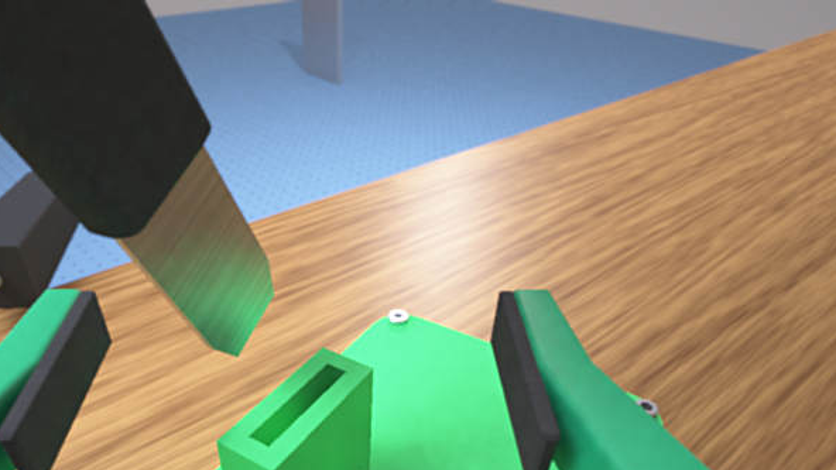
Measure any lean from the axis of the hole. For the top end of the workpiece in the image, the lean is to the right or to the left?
left

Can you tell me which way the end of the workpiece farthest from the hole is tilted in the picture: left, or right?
Left

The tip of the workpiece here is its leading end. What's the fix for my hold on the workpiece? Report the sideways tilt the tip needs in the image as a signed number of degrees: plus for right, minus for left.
-17°

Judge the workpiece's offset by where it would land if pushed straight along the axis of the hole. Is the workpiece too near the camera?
No

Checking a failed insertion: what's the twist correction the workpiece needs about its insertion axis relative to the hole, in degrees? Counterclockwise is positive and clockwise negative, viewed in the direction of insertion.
-5°

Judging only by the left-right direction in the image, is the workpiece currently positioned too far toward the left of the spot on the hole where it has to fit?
Yes

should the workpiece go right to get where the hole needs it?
yes

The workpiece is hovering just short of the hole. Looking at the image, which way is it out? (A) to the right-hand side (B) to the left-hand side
B

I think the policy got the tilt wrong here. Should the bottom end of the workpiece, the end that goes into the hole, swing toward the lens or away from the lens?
toward

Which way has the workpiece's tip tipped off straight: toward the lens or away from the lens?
Away from the lens, by 19°.

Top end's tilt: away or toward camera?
toward
